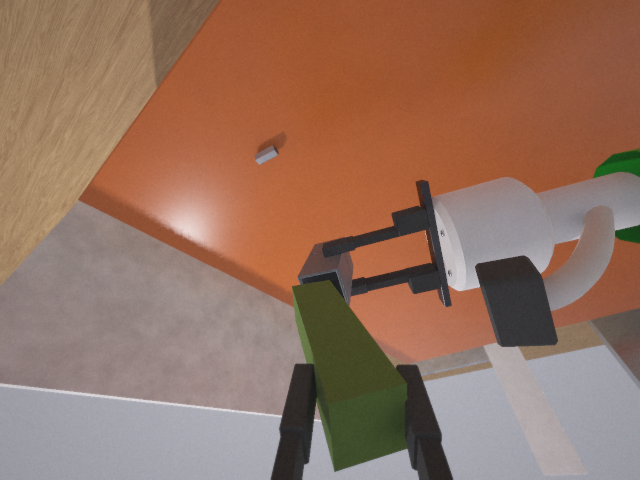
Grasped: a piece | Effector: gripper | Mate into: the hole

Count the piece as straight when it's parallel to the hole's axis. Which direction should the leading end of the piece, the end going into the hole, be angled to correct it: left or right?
right
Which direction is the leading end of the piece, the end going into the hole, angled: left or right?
left
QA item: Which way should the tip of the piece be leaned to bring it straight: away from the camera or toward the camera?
The tip should be leaned 14° toward the camera.
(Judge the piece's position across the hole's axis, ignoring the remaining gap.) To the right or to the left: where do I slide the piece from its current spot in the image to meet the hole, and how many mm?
To the right, 5.8 mm
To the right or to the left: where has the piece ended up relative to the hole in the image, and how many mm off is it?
To the left, 5.8 mm
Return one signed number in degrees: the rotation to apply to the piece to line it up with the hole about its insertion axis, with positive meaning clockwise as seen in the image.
-13
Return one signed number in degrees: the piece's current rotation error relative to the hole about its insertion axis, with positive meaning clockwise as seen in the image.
13
